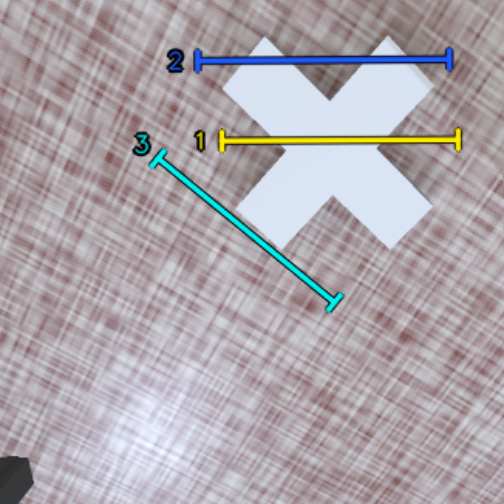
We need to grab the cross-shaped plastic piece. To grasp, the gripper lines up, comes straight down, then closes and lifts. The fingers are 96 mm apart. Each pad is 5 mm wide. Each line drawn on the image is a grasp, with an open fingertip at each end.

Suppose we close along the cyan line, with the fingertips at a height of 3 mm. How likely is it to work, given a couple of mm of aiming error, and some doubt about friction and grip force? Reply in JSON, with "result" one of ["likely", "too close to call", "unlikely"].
{"result": "unlikely"}
